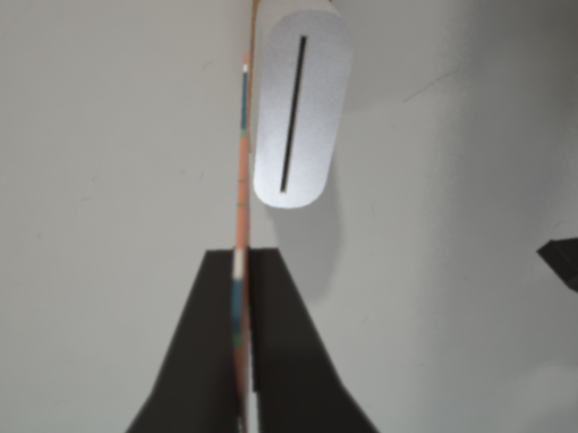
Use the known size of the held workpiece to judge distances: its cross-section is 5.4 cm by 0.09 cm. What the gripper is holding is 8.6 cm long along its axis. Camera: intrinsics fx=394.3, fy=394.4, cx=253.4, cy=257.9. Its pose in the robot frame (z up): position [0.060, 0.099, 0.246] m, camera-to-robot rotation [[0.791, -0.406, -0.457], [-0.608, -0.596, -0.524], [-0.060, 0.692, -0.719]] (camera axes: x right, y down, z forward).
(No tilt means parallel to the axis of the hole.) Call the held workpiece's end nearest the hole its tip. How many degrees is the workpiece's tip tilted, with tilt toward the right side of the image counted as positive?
2.7°
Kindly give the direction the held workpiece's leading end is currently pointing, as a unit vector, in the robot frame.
[-0.04, 0.05, -1.00]
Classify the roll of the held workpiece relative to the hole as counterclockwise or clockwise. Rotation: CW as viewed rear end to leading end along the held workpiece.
counterclockwise
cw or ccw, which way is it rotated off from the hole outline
ccw
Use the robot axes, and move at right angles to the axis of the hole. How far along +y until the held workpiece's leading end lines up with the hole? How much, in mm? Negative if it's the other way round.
-10
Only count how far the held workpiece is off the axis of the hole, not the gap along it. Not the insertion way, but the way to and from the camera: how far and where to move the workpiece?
4 mm farther from the camera
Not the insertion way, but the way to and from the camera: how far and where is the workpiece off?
4 mm too close to the camera
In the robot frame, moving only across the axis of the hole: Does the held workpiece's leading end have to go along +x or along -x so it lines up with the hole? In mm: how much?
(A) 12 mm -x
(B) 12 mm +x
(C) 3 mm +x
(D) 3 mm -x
B
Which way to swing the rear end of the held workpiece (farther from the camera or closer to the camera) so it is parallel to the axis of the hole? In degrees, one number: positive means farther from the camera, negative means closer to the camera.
-0.3
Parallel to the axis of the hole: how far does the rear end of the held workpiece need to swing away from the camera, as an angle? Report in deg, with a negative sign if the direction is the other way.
-0.3
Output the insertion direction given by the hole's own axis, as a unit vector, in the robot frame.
[-0.08, 0.07, -0.99]
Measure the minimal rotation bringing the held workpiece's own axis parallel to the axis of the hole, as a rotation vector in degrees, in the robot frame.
[1, 3, 0]
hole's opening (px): (292, 126)
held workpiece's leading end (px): (247, 145)
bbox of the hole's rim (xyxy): [281, 39, 306, 191]
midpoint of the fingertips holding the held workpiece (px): (242, 269)
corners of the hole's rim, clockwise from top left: (301, 39), (306, 40), (285, 191), (281, 191)
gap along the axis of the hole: 14 mm
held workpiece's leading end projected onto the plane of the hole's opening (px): (246, 124)
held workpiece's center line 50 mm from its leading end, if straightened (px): (255, 256)
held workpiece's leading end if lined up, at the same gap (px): (297, 146)
